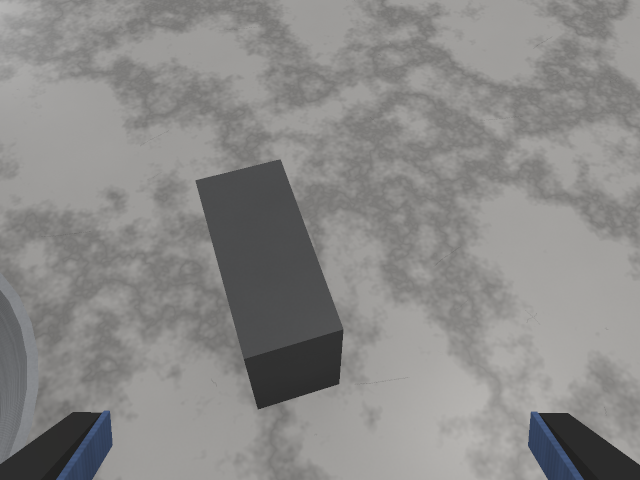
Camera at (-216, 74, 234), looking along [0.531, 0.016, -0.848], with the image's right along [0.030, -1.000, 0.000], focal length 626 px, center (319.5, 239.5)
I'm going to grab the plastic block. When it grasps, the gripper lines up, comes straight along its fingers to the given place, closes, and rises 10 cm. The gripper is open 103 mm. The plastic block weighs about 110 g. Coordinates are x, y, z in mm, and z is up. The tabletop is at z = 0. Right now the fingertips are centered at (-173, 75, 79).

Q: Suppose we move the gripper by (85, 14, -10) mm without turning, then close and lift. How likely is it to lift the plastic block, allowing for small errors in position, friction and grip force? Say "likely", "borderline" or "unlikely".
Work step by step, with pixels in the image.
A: Open fingertips: (130, 178) and (439, 178)
Their height above the table: 69 mm
Way in: clear.
Between the pads: nothing. They close 19 mm short of it.
Answer: unlikely
